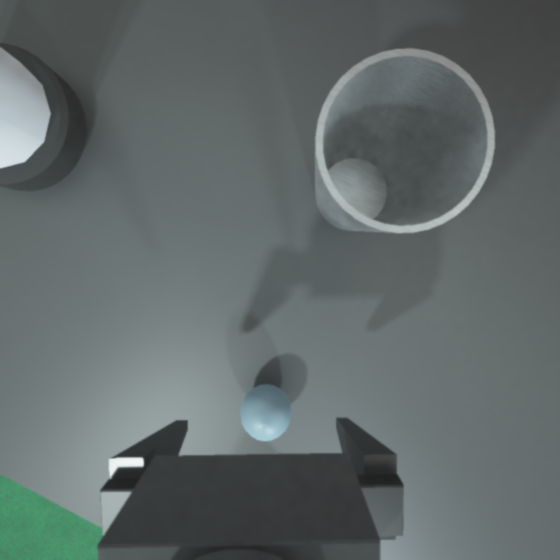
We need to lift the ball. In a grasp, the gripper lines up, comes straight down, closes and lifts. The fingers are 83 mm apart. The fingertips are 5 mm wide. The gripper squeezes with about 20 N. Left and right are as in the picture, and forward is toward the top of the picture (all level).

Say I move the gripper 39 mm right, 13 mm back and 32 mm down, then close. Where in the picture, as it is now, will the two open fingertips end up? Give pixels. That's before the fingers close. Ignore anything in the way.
(261, 415) and (383, 413)

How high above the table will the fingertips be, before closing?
22 mm

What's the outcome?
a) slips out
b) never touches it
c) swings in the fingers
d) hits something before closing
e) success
d

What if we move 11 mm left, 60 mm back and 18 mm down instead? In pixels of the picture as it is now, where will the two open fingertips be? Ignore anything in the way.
(181, 498) and (311, 496)

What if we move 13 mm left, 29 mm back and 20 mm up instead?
(148, 504) and (316, 501)

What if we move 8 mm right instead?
(202, 424) and (349, 421)

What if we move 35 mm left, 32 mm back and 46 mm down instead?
(161, 430) and (274, 428)

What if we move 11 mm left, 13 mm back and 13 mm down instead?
(177, 431) and (312, 429)

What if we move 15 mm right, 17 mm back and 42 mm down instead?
(228, 413) and (343, 411)

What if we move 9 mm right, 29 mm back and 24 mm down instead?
(215, 445) and (341, 443)
